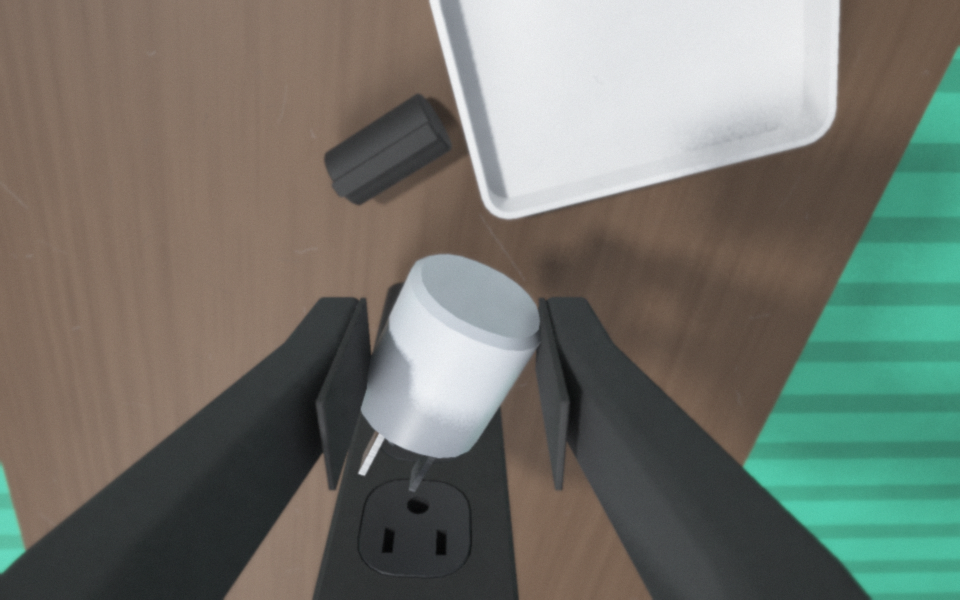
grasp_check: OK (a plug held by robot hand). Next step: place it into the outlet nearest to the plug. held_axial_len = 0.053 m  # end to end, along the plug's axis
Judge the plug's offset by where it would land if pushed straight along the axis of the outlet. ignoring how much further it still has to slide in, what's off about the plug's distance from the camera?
it's too far

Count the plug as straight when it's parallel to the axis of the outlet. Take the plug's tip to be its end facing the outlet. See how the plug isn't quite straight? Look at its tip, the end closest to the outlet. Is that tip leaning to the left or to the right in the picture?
Left

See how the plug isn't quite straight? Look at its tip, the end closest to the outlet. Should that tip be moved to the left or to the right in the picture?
Right

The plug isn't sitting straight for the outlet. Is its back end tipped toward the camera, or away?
Toward

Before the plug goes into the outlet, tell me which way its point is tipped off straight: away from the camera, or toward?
Away

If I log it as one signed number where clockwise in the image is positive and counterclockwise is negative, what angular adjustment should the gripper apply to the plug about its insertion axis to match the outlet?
-2°

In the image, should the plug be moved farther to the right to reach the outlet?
Yes

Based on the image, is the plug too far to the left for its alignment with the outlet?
Yes

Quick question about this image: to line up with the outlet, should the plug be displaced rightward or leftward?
It should be displaced rightward.
